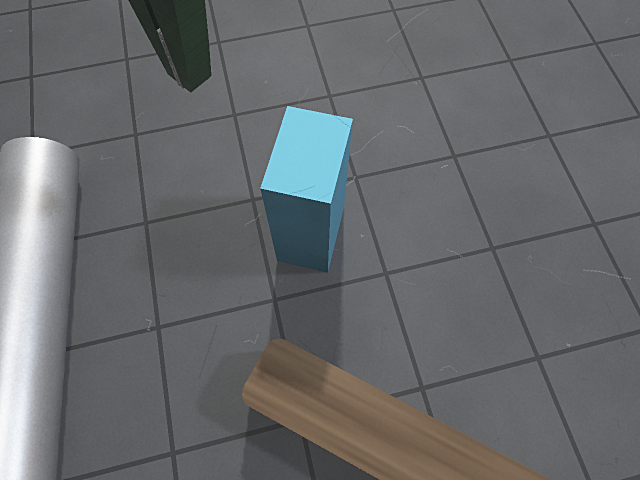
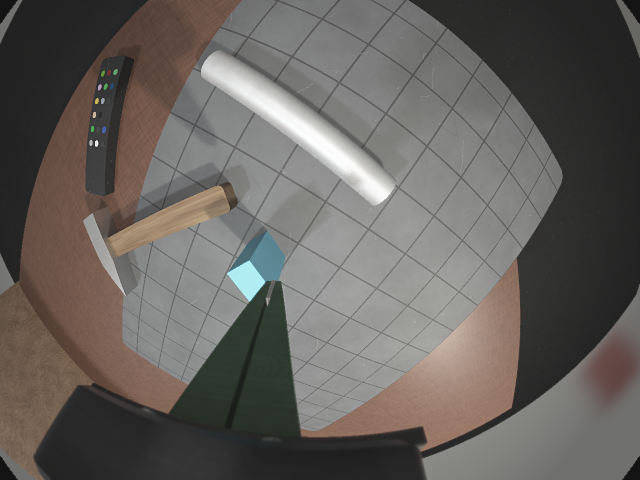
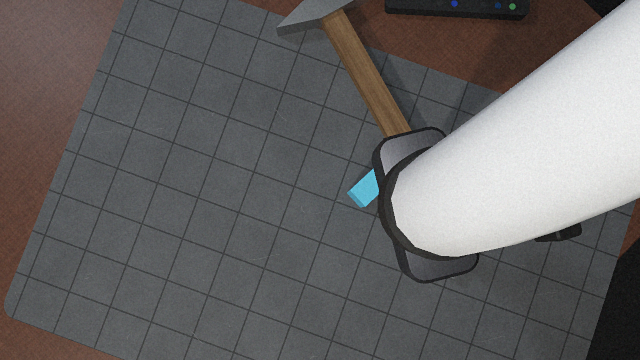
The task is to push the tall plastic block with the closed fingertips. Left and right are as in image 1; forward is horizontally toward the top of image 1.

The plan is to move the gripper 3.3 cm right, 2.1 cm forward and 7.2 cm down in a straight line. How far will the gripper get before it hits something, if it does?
About 4.0 cm
